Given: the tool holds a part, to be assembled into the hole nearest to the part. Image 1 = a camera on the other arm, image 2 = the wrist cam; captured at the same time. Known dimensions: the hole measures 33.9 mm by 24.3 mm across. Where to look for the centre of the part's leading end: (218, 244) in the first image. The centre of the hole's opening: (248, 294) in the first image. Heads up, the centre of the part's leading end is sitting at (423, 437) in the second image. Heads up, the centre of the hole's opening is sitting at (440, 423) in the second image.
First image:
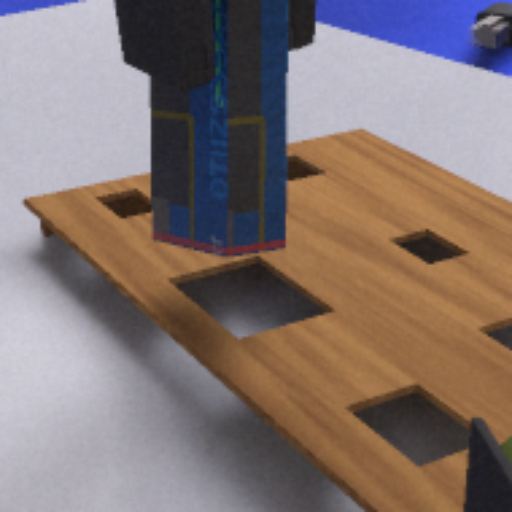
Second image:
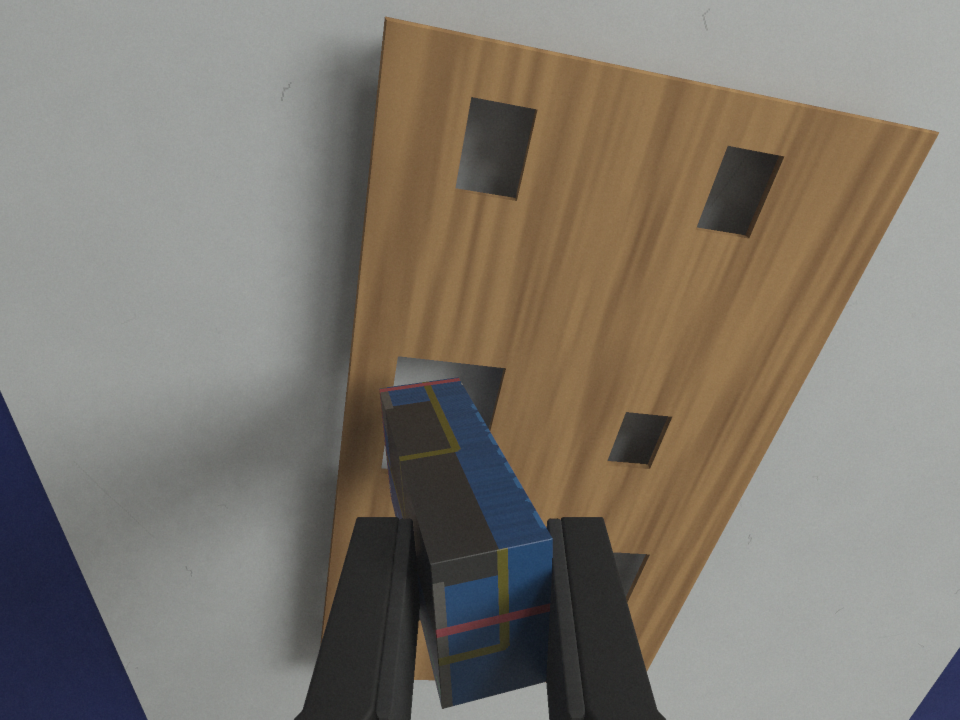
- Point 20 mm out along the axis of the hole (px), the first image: (247, 211)
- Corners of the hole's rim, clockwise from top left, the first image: (166, 279), (258, 255), (336, 310), (238, 338)
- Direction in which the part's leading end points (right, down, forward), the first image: [-0.01, 0.98, 0.21]
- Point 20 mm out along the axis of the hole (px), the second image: (445, 481)
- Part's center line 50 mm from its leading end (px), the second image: (486, 604)
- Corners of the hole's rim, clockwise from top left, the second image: (397, 356), (506, 368), (477, 480), (380, 473)
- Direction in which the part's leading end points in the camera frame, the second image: [-0.26, -0.37, 0.89]
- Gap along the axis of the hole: 11.7 mm
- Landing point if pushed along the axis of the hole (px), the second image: (422, 405)
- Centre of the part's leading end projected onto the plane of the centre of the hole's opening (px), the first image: (219, 292)
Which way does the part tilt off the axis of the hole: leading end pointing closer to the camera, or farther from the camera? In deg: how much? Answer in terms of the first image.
Closer, 13°
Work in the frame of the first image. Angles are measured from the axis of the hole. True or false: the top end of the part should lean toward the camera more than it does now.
True
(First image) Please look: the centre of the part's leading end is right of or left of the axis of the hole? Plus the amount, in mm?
Left, 6.5 mm
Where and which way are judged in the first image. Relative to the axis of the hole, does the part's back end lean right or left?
Right
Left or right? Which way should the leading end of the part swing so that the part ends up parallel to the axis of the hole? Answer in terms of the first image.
Right
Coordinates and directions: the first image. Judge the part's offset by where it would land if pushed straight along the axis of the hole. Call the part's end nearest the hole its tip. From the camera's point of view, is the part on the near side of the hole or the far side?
The far side.
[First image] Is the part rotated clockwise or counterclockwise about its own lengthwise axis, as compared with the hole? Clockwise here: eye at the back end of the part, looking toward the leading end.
Counterclockwise
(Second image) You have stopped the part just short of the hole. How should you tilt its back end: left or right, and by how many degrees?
Left, 10°
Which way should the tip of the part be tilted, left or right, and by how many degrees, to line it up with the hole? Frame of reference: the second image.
Right, 10 degrees
